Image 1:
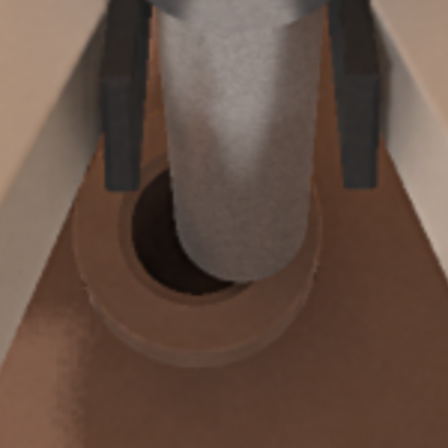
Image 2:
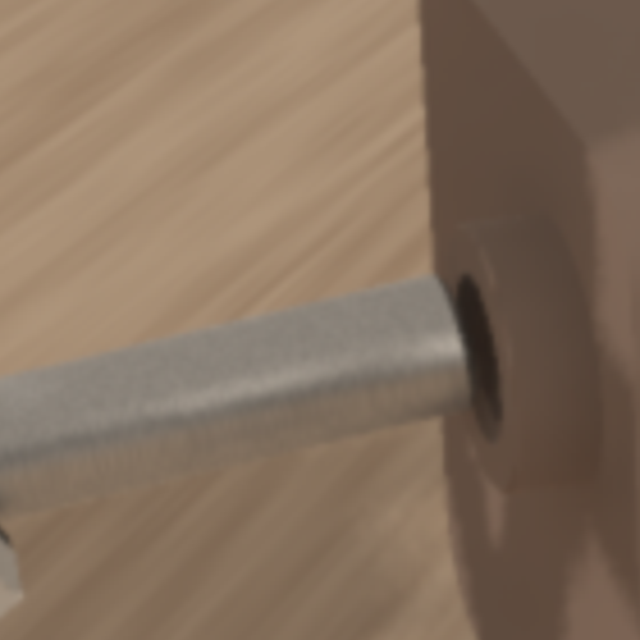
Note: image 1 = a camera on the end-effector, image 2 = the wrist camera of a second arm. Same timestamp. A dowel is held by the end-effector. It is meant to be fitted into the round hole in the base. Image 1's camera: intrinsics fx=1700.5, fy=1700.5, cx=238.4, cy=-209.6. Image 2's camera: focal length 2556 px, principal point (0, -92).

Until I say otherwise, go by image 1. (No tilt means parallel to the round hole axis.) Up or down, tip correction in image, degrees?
Up 6°
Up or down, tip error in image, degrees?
Down 6°
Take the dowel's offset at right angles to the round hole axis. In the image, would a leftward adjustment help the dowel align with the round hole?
Yes
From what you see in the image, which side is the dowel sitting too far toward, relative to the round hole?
The right
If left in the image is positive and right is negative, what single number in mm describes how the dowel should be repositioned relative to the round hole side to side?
+5 mm
